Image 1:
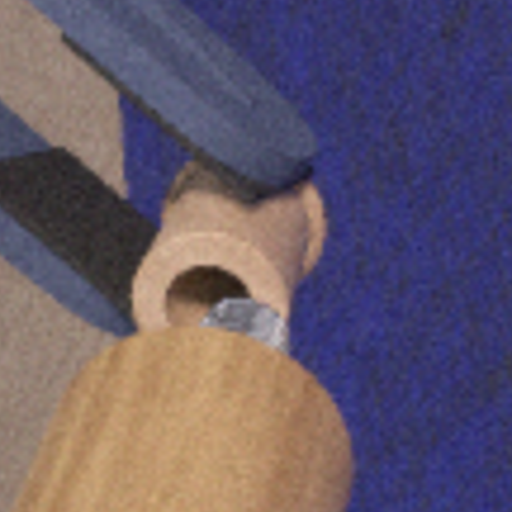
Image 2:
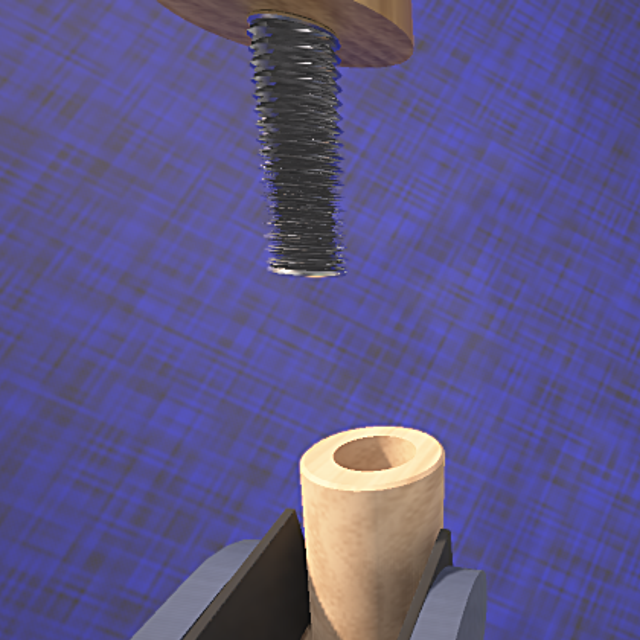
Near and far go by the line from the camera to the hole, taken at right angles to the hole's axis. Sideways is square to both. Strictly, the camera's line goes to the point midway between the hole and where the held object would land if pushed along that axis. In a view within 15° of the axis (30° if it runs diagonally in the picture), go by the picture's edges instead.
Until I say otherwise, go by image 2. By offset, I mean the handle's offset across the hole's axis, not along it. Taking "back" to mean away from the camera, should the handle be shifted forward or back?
forward
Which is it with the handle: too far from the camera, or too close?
Too far from the camera, 5.4 mm.
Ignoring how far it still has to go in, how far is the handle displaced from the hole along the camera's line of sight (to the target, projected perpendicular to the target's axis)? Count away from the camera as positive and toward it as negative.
+5.4 mm
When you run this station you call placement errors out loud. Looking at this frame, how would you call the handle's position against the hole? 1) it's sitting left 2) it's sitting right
1
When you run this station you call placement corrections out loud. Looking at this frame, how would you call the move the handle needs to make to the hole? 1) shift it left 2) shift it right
2
